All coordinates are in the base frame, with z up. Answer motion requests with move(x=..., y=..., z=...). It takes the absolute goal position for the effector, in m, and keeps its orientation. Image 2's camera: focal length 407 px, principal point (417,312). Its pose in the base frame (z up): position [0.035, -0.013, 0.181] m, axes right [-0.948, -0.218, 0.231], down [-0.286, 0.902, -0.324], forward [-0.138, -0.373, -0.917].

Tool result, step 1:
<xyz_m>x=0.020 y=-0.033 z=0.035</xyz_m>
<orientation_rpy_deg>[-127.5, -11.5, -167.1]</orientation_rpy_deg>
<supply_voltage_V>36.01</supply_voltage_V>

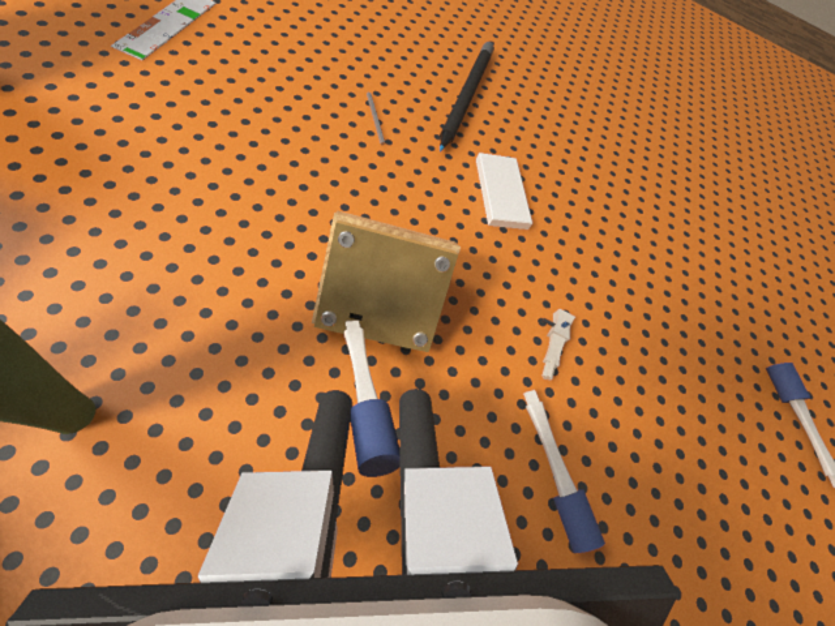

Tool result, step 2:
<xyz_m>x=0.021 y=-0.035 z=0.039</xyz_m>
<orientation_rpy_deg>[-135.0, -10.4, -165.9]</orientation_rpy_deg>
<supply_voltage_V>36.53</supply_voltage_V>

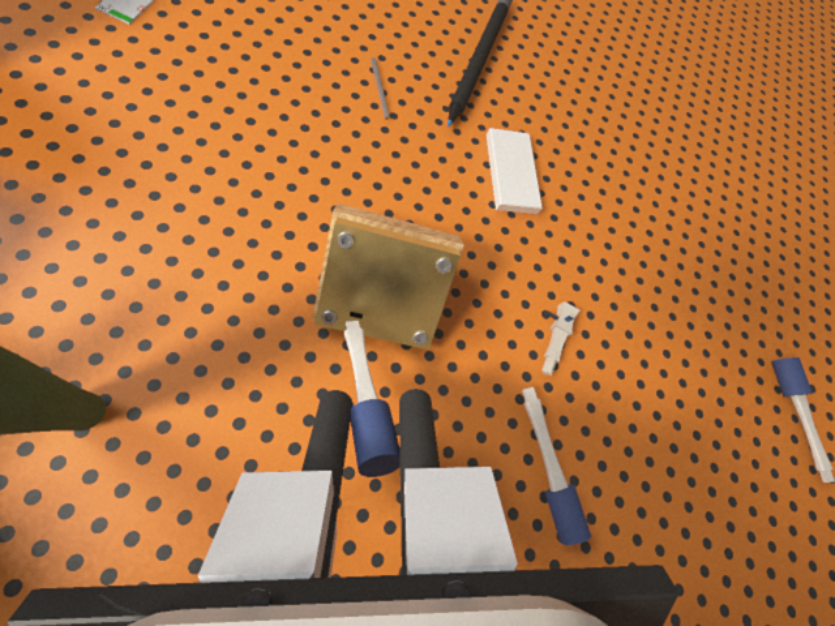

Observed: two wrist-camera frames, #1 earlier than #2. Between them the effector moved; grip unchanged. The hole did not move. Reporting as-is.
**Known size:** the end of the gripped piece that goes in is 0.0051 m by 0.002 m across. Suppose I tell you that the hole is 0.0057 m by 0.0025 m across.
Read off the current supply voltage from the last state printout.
36.53 V

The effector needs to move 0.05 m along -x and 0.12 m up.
move(x=-0.029, y=-0.035, z=0.159)

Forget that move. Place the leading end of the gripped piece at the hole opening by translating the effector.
move(x=0.020, y=-0.040, z=0.036)

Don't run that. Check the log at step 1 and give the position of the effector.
x=0.020 y=-0.033 z=0.035
